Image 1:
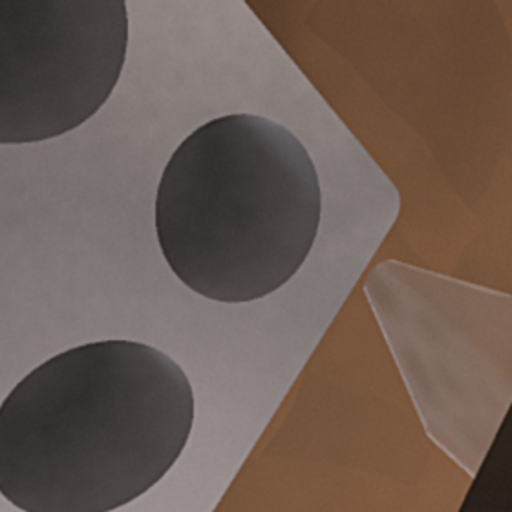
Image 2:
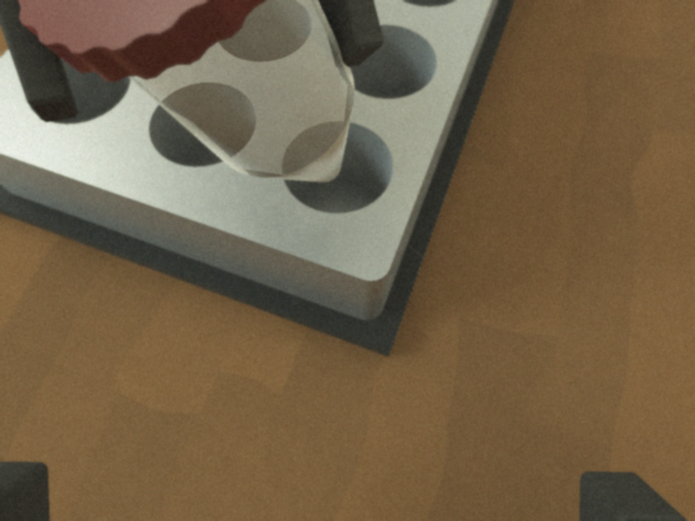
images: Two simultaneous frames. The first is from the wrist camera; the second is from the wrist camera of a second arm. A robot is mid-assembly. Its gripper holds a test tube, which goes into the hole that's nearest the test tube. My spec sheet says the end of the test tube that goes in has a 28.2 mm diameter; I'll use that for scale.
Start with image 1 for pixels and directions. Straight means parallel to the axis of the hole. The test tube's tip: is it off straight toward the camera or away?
Toward, by 10°.

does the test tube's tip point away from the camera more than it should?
no

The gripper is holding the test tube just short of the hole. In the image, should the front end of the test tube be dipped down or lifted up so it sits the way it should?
down

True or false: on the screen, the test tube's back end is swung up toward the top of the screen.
False

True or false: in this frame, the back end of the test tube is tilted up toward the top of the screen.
False

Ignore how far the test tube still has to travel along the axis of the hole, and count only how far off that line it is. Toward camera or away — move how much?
13.3 mm toward the camera.
